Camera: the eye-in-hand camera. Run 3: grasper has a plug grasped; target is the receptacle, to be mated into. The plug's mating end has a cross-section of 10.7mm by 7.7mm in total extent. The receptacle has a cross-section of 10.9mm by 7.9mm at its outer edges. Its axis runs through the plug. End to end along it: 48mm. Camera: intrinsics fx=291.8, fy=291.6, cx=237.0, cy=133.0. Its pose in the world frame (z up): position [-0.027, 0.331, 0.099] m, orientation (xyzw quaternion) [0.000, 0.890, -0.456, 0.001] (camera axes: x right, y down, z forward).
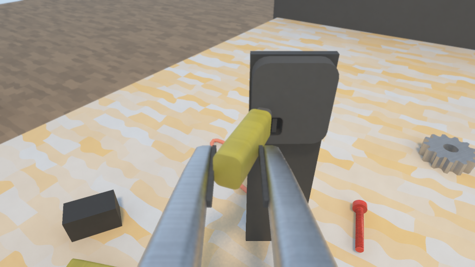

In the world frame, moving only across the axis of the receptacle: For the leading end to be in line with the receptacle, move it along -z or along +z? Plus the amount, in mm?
-z, 6.6 mm

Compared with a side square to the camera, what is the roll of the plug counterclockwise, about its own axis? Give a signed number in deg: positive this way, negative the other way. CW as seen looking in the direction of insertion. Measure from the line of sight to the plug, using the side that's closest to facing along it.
26.6

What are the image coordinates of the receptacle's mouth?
(274, 126)

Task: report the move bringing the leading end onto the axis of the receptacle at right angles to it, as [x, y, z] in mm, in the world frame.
[-6.0, 0.0, -6.6]

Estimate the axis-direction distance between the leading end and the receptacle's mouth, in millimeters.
1.8 mm

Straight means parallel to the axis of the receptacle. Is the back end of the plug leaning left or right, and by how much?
Left, 19.2°

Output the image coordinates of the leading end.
(263, 117)

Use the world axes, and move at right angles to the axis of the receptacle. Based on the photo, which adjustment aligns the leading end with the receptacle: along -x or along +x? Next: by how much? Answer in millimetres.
-x, 6.0 mm

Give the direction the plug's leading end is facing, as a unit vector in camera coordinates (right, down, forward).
[0.36, -0.46, 0.81]

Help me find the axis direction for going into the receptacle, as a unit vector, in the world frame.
[0.00, -1.00, 0.00]

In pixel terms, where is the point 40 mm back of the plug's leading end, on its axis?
(234, 160)

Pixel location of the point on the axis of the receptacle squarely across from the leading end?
(274, 128)

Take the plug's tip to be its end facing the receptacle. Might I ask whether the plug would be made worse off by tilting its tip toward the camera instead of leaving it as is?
No

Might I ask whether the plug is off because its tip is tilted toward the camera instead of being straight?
No

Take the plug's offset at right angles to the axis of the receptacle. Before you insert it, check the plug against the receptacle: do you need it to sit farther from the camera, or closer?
Farther

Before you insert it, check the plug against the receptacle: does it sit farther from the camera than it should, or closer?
Closer

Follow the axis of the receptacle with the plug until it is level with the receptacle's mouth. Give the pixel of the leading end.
(263, 115)
